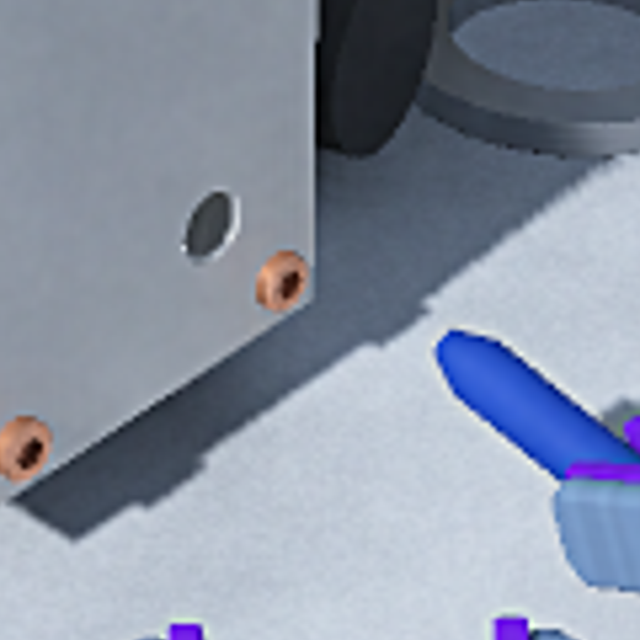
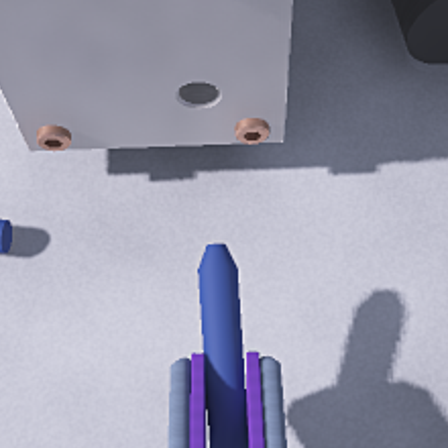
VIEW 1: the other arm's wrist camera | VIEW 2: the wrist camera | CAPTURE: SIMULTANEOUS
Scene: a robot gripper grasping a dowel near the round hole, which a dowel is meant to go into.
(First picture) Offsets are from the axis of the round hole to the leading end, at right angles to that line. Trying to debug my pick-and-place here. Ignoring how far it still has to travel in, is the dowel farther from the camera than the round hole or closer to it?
Farther
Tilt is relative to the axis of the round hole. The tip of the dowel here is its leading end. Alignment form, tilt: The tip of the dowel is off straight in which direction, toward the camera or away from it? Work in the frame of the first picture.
The tip is off straight by 13.0° toward the camera.
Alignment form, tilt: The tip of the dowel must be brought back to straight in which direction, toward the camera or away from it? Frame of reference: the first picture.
The tip must be brought back 13.0° away from the camera.
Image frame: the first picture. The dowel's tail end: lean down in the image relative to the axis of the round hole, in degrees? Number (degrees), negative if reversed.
10.7
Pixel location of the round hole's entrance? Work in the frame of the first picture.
[213, 227]
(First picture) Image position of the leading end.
[444, 342]
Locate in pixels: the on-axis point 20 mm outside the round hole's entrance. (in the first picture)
[388, 320]
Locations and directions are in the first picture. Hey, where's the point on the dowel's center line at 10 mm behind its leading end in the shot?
[535, 415]
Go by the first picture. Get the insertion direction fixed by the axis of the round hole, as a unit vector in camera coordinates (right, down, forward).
[-0.76, -0.47, 0.45]
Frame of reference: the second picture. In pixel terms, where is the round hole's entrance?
[198, 95]
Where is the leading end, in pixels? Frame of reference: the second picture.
[216, 244]
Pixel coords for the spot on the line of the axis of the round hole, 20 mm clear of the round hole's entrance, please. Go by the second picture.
[201, 214]
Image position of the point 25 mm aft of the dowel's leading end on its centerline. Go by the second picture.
[227, 413]
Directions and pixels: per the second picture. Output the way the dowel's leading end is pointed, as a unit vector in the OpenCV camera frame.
[-0.07, -1.00, -0.01]
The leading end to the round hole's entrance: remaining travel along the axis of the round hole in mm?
24.5 mm
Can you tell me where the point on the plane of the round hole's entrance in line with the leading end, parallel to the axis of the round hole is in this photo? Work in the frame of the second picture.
[212, 99]
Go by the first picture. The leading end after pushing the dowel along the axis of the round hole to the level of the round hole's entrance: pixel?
[229, 228]
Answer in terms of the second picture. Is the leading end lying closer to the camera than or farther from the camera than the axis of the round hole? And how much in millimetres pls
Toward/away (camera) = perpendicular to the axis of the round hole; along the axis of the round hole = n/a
farther, 1.1 mm
